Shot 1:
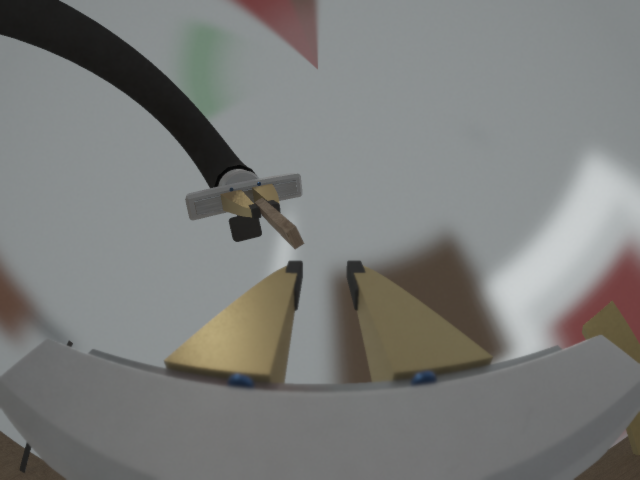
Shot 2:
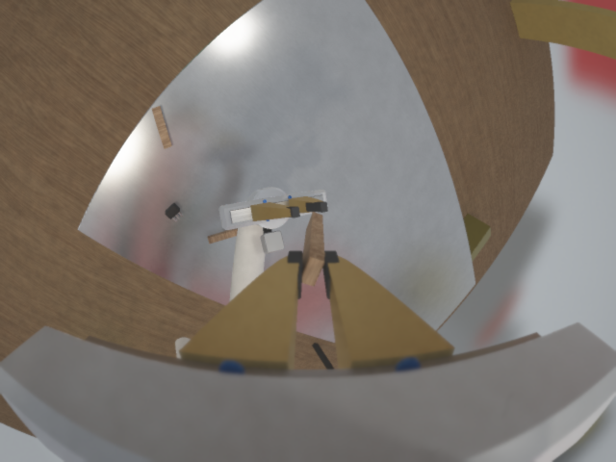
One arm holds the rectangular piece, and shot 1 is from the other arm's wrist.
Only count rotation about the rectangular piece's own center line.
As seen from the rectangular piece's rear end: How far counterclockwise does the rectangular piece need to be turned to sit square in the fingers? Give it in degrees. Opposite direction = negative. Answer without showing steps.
19
